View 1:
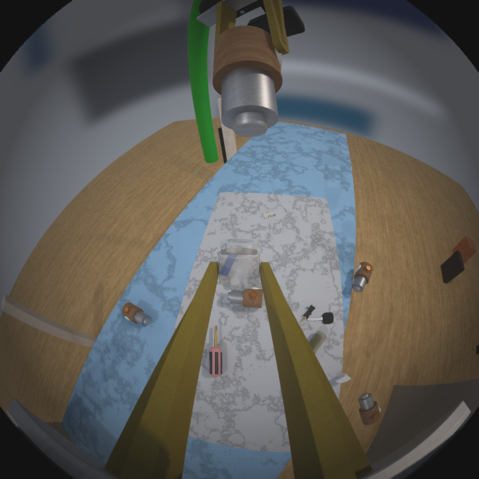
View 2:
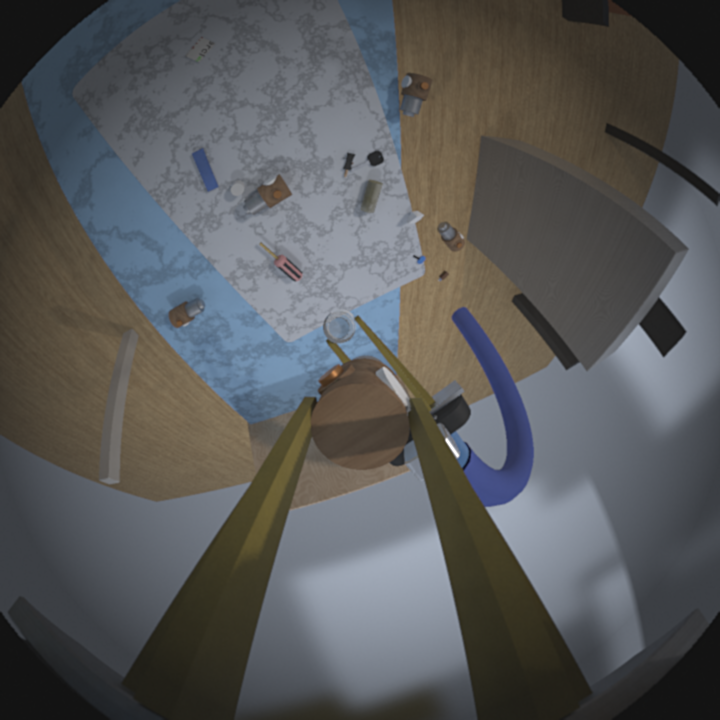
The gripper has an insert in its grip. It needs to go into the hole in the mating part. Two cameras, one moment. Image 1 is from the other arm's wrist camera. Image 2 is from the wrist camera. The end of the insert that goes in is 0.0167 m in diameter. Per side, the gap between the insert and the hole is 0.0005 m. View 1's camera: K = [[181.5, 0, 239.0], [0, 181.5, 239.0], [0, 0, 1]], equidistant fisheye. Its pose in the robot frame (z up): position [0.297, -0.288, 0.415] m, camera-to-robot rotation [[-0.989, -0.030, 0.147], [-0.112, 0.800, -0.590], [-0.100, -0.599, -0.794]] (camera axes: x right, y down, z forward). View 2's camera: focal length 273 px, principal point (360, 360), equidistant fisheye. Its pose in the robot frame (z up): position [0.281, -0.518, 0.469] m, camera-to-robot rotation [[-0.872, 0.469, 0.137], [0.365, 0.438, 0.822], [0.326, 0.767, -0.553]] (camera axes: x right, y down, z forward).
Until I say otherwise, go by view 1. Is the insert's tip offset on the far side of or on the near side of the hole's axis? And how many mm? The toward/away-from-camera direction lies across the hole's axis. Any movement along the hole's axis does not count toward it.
29 mm to the near side
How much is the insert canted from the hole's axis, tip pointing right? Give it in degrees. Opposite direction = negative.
2
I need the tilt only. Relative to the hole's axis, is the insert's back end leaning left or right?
left
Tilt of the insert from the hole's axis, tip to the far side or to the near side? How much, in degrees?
1° to the near side
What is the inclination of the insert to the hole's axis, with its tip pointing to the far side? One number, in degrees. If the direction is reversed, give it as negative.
-1
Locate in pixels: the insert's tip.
(250, 130)
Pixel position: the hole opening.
(239, 240)
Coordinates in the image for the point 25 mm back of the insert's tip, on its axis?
(248, 92)
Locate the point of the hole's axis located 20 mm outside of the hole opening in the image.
(239, 209)
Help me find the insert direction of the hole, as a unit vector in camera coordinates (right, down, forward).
[-0.01, 0.99, 0.17]
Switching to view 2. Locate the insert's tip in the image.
(366, 375)
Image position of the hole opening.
(338, 328)
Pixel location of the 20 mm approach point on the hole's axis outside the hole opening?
(335, 332)
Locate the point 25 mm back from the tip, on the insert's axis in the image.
(364, 389)
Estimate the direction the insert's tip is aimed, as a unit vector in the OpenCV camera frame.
[0.06, -0.25, 0.97]
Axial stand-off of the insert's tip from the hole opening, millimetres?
59 mm
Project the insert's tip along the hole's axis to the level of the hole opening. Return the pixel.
(365, 353)
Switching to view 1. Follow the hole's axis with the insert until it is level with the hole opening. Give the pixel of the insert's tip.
(249, 251)
